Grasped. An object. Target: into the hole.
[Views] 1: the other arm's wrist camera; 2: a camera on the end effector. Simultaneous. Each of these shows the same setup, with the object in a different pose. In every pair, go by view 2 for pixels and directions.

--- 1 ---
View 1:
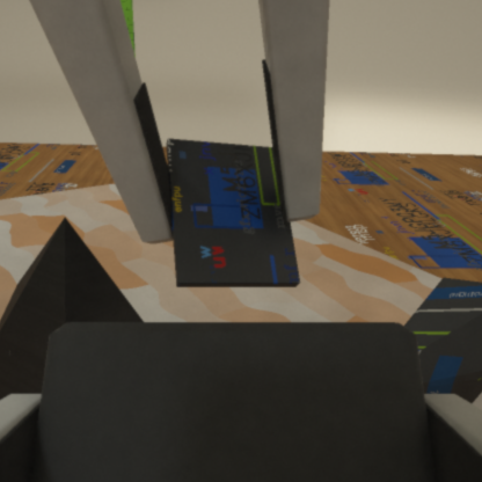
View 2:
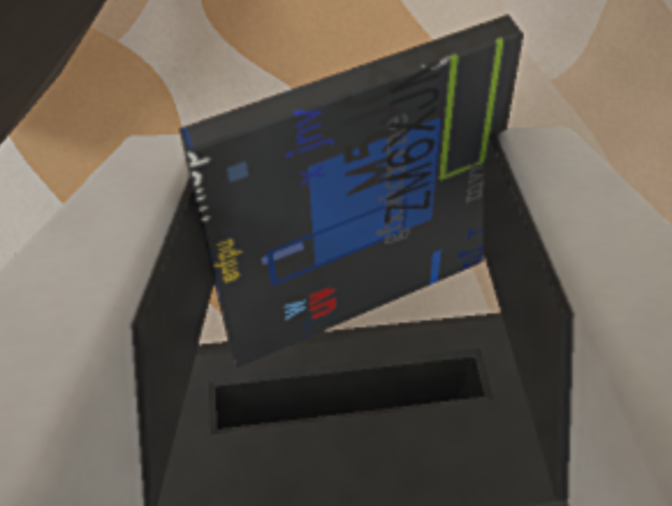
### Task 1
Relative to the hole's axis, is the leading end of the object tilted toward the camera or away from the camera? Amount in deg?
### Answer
away, 2°
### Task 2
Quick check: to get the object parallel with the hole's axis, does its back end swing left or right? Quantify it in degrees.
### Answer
right, 6°
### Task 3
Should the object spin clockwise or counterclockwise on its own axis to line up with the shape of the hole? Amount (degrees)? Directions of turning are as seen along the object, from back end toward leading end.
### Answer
clockwise, 15°
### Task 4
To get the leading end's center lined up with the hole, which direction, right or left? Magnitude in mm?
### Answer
right, 1.0 mm
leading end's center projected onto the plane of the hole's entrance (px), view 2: (347, 361)

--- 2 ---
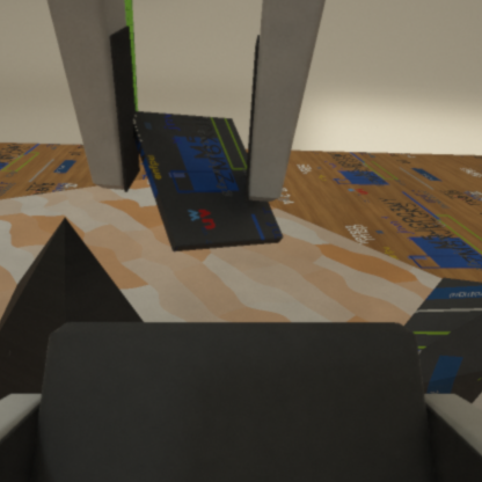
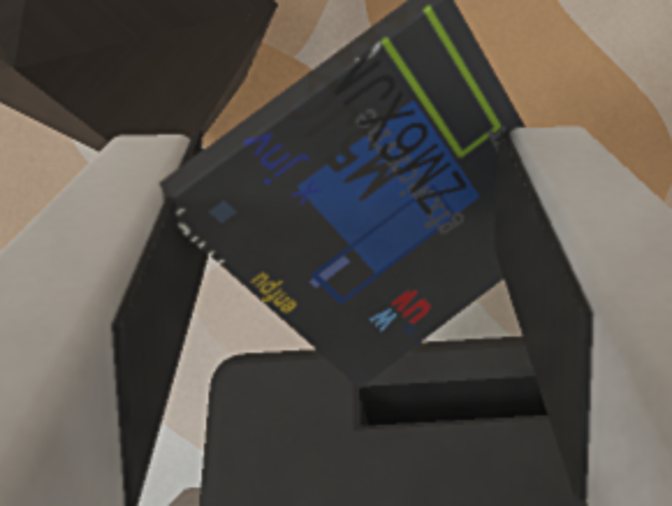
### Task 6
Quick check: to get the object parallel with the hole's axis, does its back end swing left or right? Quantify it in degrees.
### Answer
right, 19°
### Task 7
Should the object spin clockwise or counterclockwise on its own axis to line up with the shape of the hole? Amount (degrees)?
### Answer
clockwise, 26°
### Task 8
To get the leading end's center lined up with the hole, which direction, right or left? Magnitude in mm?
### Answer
right, 1.7 mm
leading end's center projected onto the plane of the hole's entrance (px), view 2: (468, 385)

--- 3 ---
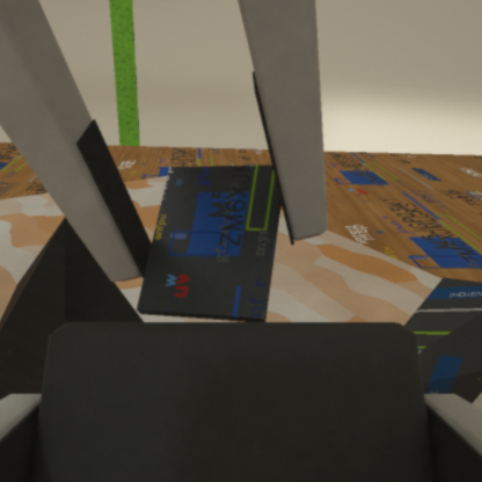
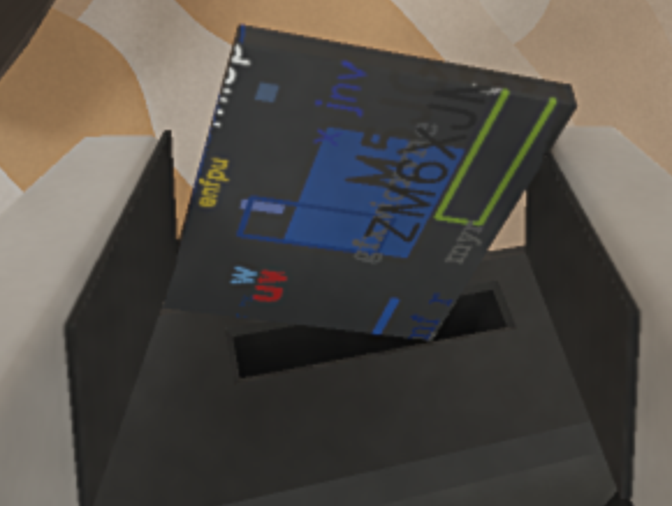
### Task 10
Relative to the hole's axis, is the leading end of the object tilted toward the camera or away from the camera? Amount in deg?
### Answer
toward, 4°
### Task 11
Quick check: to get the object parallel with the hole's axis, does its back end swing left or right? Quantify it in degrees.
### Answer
left, 7°
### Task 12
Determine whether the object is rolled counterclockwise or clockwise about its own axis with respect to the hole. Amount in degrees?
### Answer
clockwise, 13°
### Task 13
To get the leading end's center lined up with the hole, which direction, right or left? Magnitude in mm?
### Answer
right, 6.8 mm
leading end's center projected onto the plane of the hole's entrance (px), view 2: (295, 340)

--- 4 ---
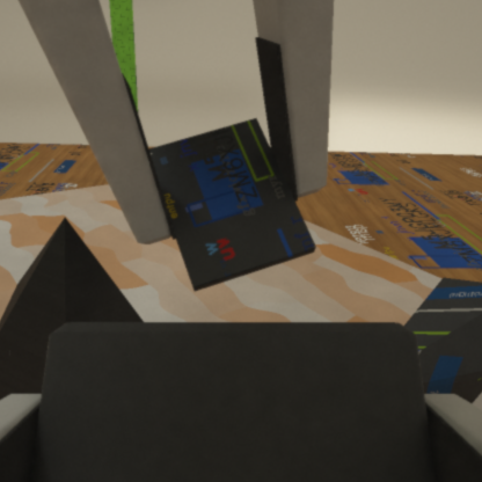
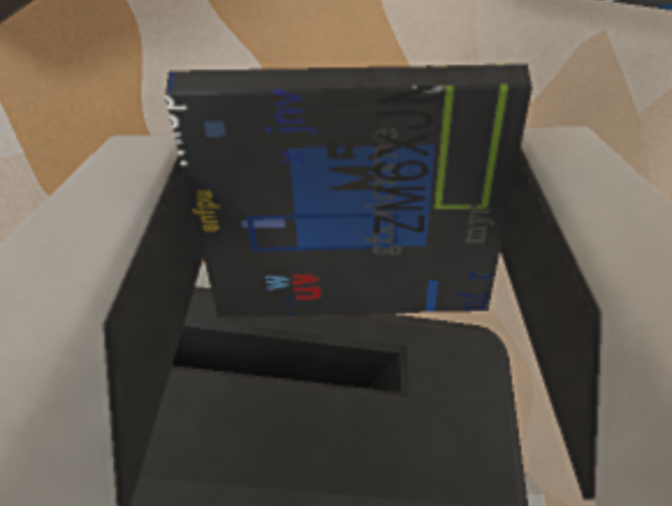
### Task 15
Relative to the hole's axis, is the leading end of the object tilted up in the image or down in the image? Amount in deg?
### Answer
down, 1°
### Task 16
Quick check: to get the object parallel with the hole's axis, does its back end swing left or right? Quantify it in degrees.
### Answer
right, 20°
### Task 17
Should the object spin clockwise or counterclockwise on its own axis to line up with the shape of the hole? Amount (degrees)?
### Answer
0°
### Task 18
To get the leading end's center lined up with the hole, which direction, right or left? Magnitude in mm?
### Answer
left, 2.9 mm
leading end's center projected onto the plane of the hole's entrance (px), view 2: (308, 363)

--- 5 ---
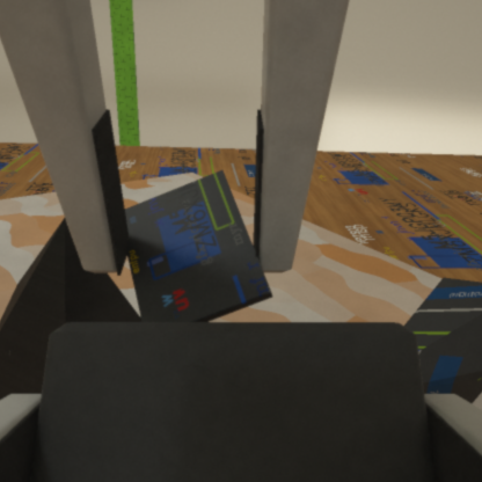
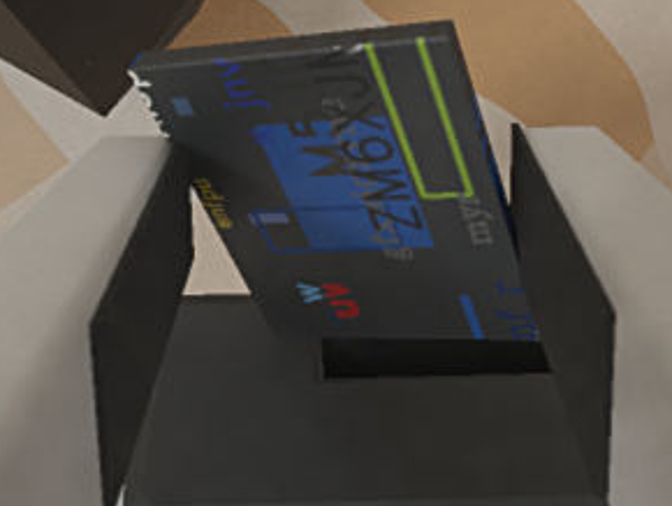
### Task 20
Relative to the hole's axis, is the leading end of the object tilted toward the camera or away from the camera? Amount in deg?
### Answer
toward, 9°
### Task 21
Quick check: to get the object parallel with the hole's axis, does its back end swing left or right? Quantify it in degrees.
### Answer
right, 18°
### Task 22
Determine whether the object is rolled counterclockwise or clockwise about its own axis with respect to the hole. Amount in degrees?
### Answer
clockwise, 12°
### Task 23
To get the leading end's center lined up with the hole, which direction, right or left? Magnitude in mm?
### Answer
right, 5.4 mm
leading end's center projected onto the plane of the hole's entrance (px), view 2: (403, 350)
